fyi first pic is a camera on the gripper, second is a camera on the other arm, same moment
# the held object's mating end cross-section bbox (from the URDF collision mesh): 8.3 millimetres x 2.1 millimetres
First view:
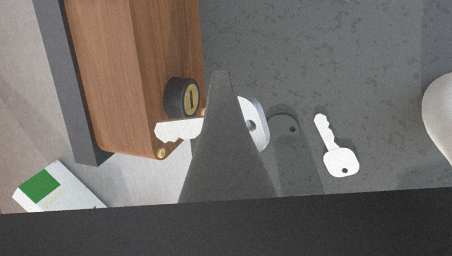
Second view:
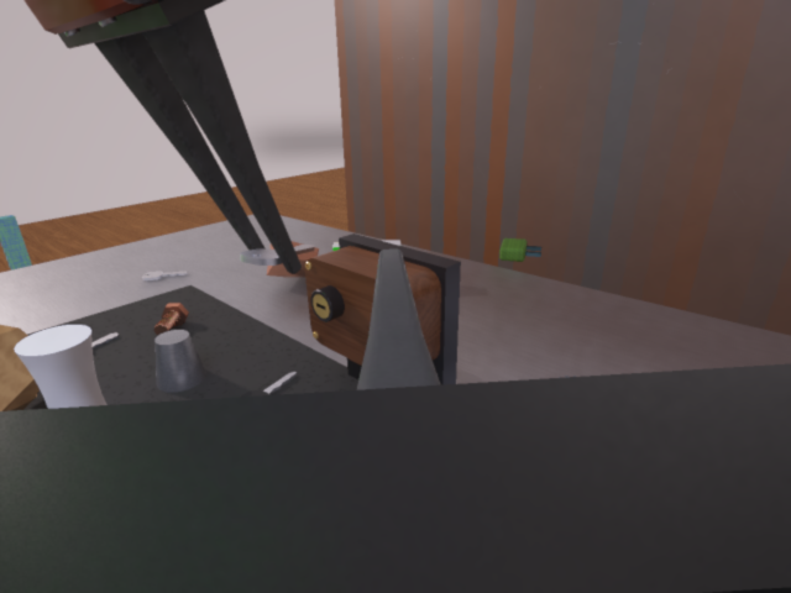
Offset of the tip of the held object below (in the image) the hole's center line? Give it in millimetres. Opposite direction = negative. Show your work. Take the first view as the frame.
Tip at (157, 132), hole at (191, 99)
Gap along the axis ≈ 3.9 mm
Pushed straight in, it lands at (148, 131)
Its miss has a component of 36.5 px toward the bottom of the picture
Scale that way ≈ 2.41 px/mm
Offset = 36.5 / 2.41 = 15.1 mm
Answer: 15.1

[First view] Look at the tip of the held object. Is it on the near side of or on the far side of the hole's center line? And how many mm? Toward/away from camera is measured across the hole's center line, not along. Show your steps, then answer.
The first view: tip at (157, 132), hole at (191, 99)
The second view: tip at (311, 246), hole at (321, 306)
Let g be the gap along the axis, d the offset away from the first view's camera, and s the offset downward in the first view
s ≈ 15.1 mm
In the first view it looks -11.4 mm out along the axis: 0.9 g + 0.44 d - 0.02 s = -11.4
In the second view it looks -30.8 mm across the axis (down is positive): 0.55 d - 0.83 s = -30.8
Solving: g = 3.9 mm, d = -33.2 mm
Answer: Near side, 33.2 mm

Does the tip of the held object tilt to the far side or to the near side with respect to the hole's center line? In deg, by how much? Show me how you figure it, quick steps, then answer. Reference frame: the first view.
If it were straight, the held object would be seen about 59° from end-on
It's seen about 44° from end-on
Its back end leans 59 - 44 = 15° to the near side, so its tip points to the far side
Answer: Far side, 15°

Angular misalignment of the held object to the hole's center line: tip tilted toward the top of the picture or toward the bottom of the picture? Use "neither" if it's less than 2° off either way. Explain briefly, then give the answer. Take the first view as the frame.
Tip at (157, 132)
30 mm back along its center line: (222, 126)
If it were straight, that would be at (233, 143)
The difference has a component of 16.5 px toward the top of the picture
At about 3.0 px/mm, that's 16.5 / 3.0 = 5.5 mm
Its back end leans asin(5.5 / 30) = 11° that way, so its tip points toward the bottom of the picture
Answer: Down
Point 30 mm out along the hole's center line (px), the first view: (254, 106)
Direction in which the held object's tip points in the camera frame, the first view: [-0.81, 0.07, 0.59]
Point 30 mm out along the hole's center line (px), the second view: (275, 324)
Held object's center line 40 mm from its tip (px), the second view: (259, 258)
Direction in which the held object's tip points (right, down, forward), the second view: [0.44, -0.22, 0.87]
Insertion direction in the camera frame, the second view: [0.68, -0.31, 0.66]
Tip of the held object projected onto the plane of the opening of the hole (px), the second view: (317, 245)
